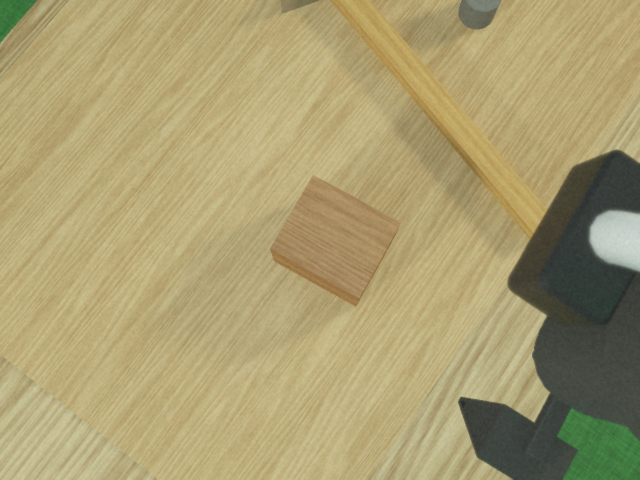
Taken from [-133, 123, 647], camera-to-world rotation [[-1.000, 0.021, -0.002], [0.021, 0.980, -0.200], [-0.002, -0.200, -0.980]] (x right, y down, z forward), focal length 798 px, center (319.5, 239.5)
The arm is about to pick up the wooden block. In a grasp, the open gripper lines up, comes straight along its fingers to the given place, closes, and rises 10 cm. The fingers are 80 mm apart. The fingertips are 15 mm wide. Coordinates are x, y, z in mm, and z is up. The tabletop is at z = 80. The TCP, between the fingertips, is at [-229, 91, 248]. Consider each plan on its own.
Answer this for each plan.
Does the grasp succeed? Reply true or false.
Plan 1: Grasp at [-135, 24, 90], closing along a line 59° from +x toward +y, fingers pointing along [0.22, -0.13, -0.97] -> false
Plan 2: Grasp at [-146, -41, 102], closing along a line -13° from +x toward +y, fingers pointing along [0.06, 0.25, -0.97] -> false
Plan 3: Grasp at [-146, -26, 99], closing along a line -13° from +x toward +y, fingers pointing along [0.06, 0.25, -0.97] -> false
